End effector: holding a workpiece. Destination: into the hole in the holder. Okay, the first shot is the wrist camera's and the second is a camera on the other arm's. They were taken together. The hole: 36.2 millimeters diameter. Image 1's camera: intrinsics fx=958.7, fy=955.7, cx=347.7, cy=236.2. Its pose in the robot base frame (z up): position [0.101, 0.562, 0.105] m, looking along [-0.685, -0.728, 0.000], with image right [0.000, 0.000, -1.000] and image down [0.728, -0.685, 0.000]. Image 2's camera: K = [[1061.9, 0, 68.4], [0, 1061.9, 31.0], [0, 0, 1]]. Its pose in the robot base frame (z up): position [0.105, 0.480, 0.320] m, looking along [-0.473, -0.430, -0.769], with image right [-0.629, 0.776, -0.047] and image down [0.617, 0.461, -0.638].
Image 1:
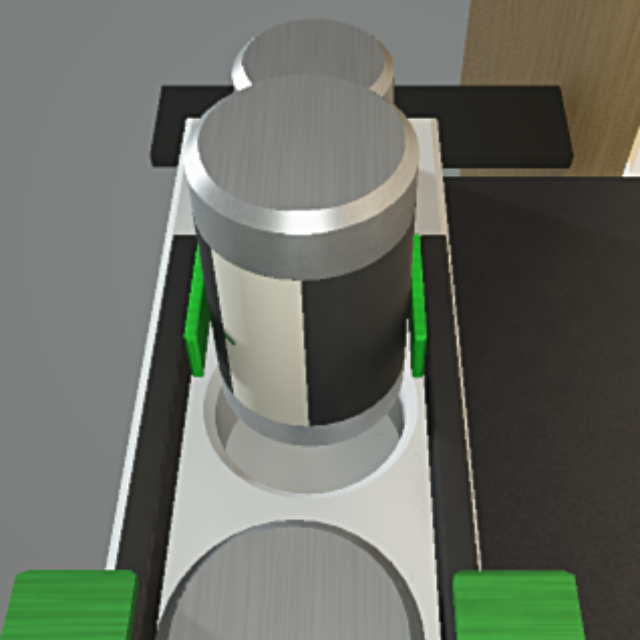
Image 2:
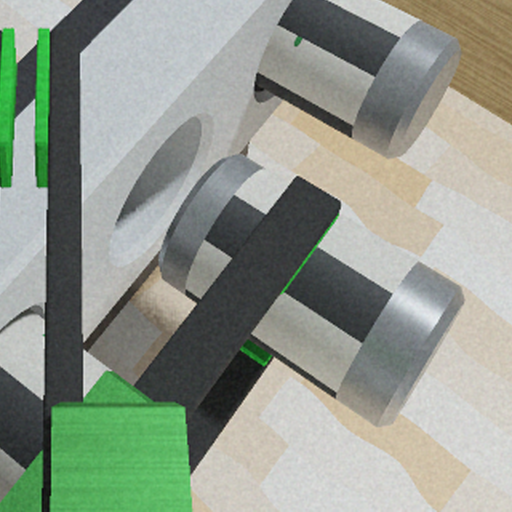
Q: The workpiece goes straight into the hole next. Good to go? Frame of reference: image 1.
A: Yes. It's lined up and straight, so slide it straight in.
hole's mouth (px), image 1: (310, 401)
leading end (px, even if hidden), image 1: (312, 372)
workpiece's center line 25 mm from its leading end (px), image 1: (308, 283)
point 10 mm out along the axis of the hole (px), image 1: (309, 370)
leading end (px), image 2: (196, 213)
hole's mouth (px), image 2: (163, 190)
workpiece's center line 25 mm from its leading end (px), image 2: (294, 275)
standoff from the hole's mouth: 9 mm
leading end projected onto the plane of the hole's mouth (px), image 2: (163, 191)
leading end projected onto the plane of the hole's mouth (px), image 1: (314, 400)

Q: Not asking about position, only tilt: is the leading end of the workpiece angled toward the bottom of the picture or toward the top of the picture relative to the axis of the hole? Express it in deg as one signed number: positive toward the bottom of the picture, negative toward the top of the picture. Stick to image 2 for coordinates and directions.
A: 0

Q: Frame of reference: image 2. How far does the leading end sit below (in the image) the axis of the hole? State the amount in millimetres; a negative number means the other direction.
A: 0

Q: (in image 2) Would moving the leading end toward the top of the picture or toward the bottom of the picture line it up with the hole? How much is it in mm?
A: 0 mm
